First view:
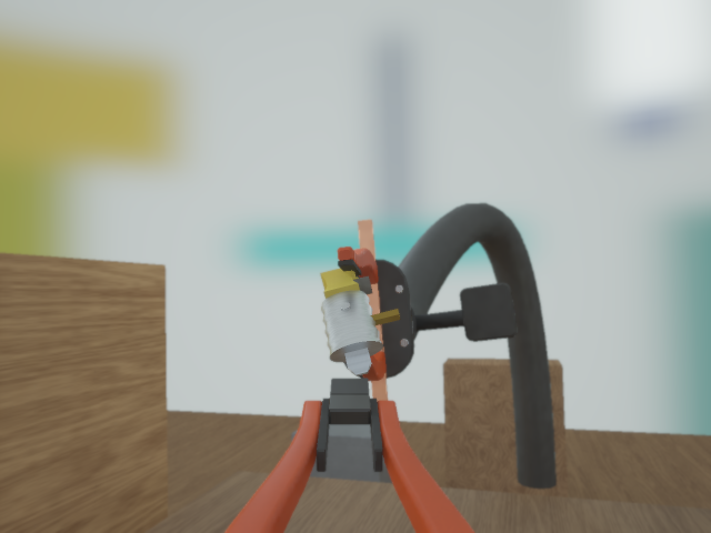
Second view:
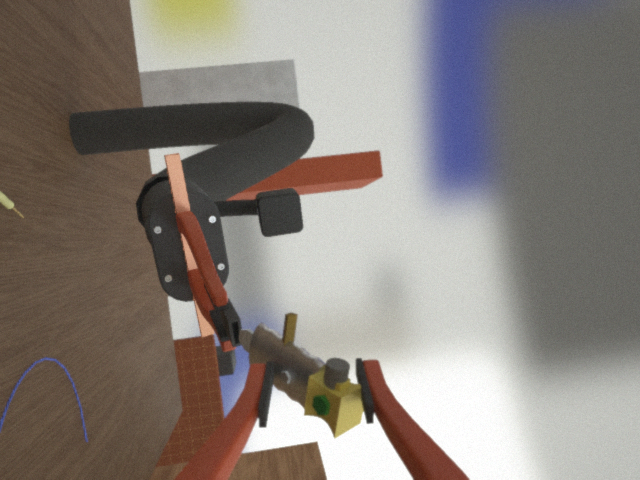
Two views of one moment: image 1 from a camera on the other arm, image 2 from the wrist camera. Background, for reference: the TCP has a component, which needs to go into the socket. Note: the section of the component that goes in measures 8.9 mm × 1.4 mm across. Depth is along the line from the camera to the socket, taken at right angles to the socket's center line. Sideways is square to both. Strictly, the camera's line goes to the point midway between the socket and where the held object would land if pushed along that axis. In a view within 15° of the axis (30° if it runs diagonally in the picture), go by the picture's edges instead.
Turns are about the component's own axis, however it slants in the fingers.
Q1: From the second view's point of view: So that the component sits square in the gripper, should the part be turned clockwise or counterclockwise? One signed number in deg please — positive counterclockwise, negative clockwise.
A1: 12.9
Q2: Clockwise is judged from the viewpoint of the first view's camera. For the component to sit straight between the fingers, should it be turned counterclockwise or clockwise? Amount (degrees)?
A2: 12.9° clockwise
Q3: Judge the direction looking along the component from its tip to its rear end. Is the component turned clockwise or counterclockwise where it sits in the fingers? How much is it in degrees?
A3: 12.9° counterclockwise
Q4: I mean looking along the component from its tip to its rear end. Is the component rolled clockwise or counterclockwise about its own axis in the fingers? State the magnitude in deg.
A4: 12.9° counterclockwise
